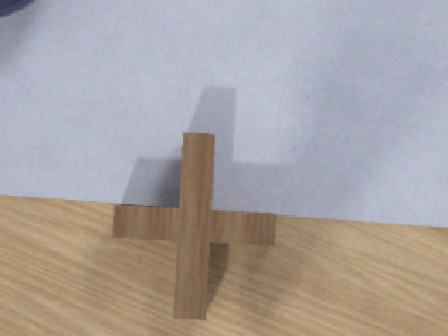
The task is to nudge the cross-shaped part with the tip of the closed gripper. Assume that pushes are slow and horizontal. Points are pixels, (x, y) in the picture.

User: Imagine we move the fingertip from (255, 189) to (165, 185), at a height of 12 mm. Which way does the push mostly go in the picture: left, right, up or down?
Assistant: left

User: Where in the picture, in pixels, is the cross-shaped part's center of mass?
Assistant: (194, 225)

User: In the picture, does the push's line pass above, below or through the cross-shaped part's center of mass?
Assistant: Above it

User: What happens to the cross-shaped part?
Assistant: It slides, and turns counterclockwise by about 35° (seen from above).
